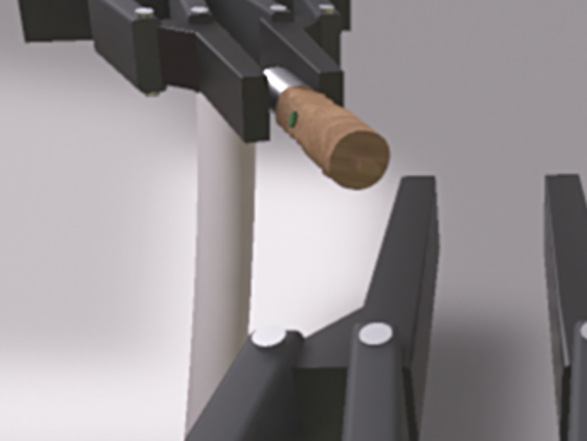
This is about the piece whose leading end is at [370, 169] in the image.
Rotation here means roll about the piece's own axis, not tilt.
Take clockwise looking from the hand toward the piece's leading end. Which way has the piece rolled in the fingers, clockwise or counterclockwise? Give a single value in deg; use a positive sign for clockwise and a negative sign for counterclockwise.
-17

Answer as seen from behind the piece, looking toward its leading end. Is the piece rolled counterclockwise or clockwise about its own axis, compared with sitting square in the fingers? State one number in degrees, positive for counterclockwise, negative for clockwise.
17
